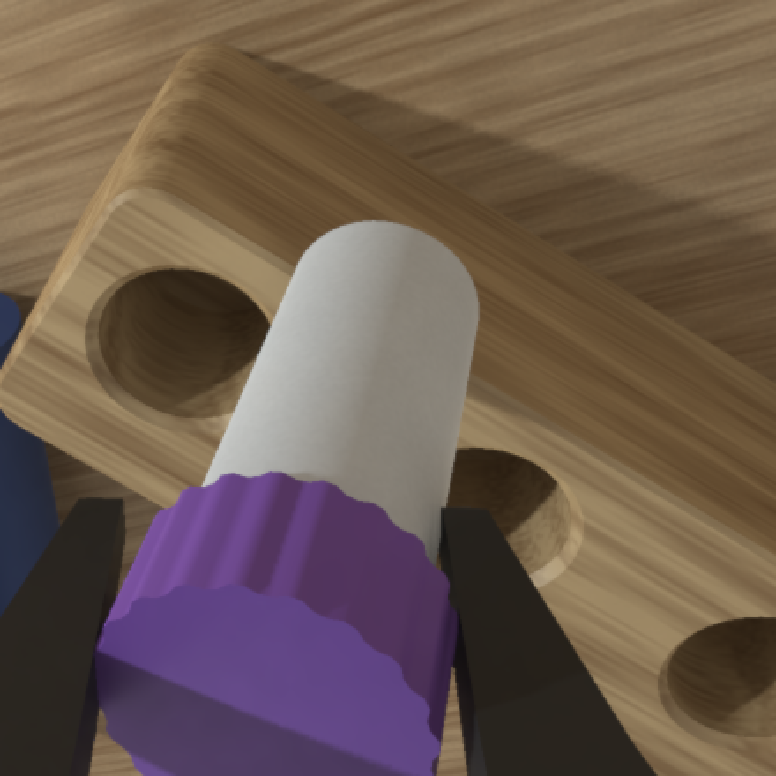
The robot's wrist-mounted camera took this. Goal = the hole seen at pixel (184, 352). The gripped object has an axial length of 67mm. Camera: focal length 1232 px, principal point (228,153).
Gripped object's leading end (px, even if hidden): (384,299)
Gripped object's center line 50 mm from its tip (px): (301,577)
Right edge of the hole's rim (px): (274,372)
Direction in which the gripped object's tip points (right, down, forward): [0.27, -0.44, 0.86]
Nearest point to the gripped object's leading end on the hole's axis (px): (180,364)
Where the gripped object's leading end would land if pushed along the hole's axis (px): (385,287)

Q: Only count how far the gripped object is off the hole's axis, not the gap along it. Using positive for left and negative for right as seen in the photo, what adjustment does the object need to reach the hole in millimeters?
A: +25.2 mm

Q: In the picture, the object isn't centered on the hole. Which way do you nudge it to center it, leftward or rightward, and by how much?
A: Leftward, 25.2 mm

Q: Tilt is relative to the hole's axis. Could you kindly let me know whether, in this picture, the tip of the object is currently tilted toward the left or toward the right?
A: The tip is tilted toward the right.

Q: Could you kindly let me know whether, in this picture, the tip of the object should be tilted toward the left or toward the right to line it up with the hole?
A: The tip should be tilted toward the left.

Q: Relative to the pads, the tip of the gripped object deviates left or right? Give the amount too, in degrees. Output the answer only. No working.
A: Right, 13 degrees

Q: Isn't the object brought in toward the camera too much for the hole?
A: Yes

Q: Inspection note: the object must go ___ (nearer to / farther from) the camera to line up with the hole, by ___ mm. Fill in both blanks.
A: Farther from, 17.8 mm
